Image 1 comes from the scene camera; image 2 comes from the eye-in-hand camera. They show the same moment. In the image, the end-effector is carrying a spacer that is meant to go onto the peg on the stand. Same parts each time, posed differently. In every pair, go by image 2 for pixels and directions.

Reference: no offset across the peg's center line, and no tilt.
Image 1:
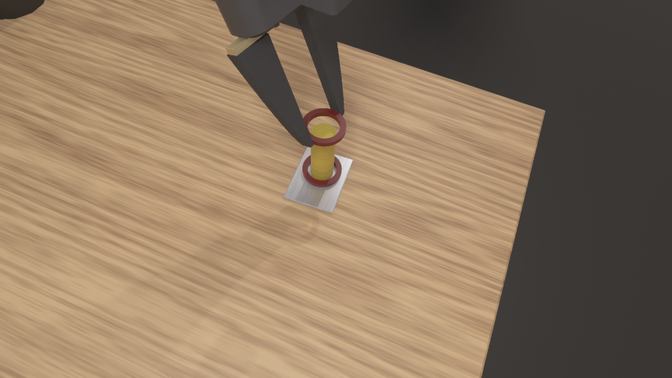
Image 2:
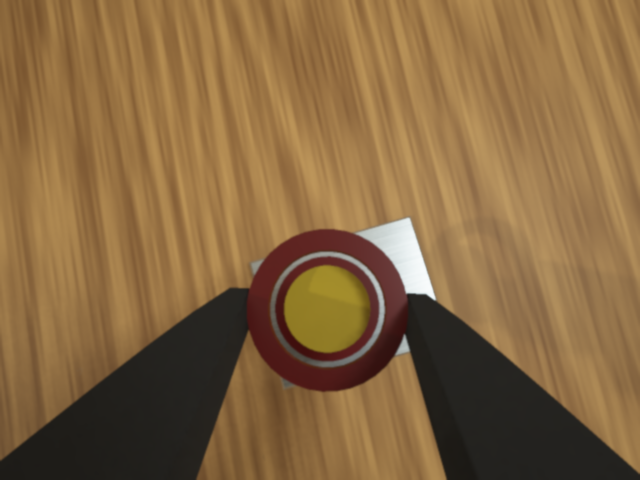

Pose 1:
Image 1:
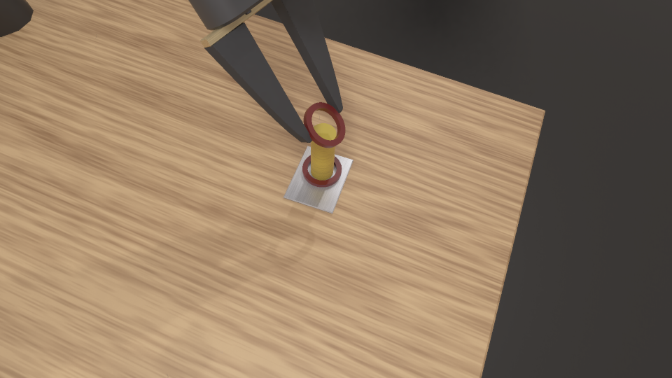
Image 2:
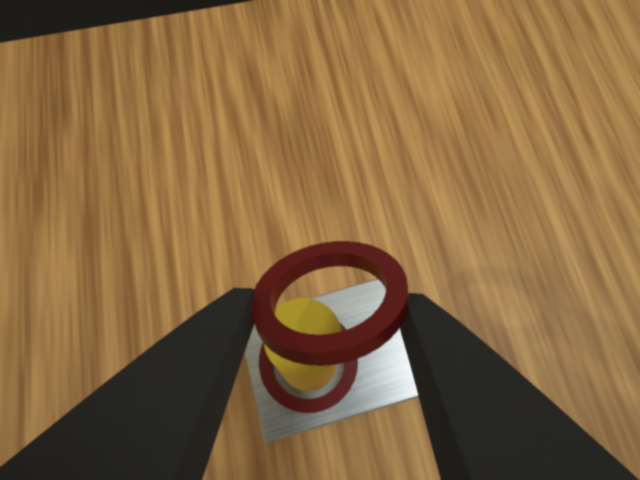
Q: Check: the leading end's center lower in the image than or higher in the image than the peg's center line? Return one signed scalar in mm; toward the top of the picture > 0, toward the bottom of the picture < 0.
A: 5
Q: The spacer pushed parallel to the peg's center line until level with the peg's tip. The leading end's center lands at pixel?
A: (329, 320)
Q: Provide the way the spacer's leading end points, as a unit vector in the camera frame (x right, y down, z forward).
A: [0.18, 0.79, 0.59]

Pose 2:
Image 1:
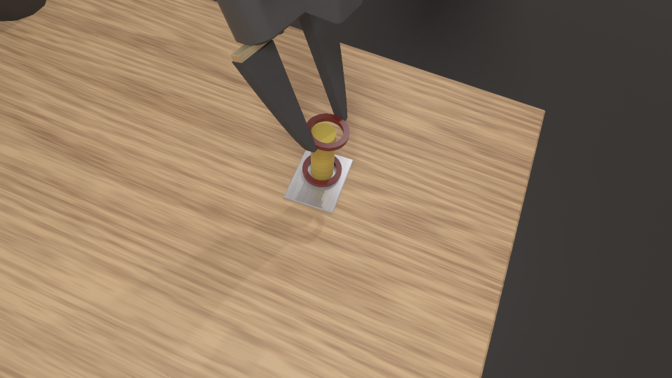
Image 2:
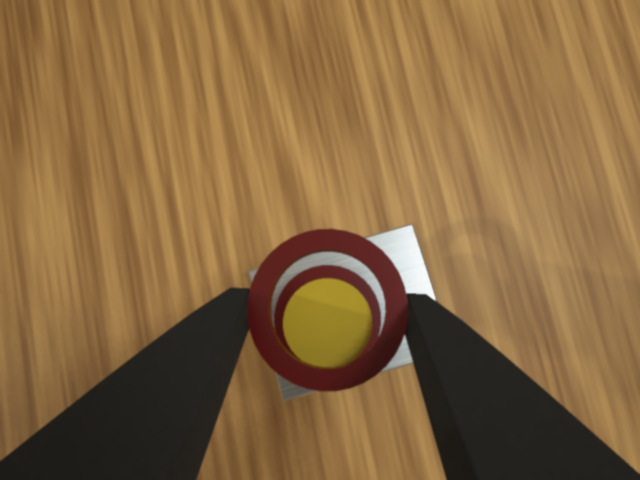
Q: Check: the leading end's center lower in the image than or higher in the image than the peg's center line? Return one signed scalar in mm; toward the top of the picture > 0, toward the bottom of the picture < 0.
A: 4
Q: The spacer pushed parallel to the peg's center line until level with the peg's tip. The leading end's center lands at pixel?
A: (327, 308)
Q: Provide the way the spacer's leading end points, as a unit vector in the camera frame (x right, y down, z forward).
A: [0.07, 0.15, 0.99]
